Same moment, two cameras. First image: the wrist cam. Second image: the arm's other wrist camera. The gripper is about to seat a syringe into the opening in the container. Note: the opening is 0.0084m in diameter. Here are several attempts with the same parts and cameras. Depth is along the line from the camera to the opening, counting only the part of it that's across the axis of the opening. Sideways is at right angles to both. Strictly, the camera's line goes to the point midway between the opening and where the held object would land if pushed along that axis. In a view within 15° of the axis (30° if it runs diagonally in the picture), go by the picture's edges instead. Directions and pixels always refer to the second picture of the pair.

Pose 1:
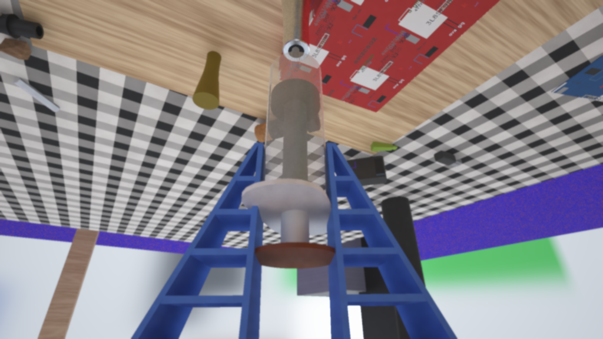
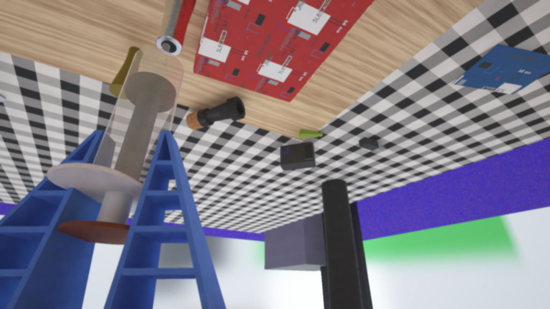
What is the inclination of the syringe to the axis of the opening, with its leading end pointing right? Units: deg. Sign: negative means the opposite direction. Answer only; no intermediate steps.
1
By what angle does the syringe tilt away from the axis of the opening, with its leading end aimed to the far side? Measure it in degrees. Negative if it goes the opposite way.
2
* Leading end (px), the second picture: (166, 45)

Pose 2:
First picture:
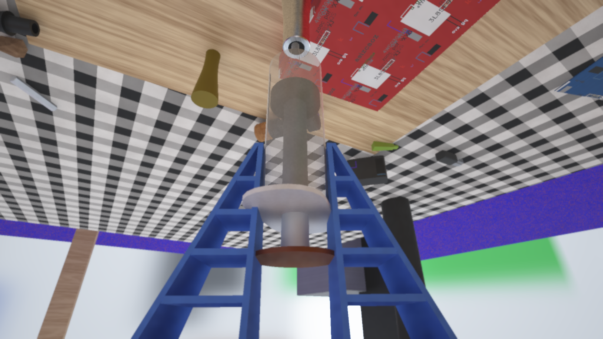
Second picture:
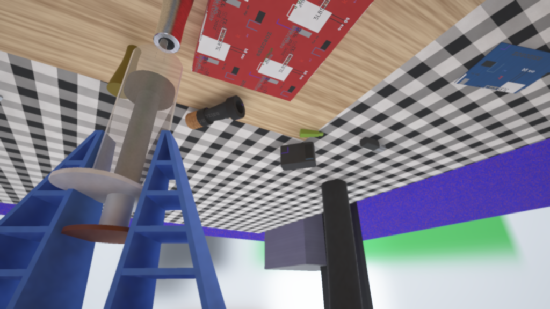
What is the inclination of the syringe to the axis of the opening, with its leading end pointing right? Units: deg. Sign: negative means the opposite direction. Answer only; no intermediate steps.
0
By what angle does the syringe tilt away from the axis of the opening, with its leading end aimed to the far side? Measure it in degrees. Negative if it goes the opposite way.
0
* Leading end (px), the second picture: (164, 41)

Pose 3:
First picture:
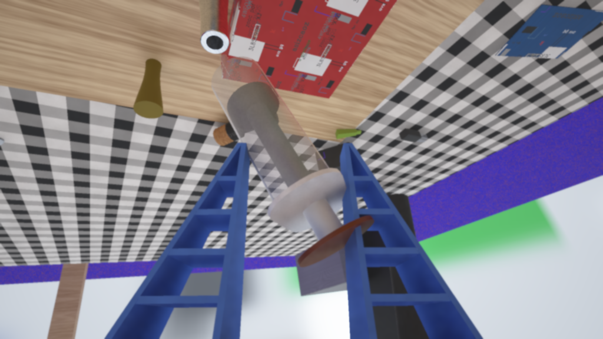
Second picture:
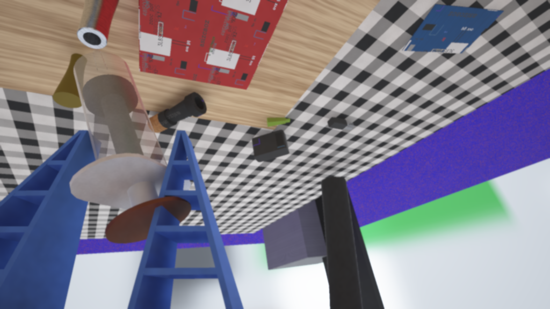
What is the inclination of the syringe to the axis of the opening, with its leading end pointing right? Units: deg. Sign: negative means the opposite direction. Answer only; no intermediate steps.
-15
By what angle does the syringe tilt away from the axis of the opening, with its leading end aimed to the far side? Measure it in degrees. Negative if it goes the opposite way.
13
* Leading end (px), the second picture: (96, 52)
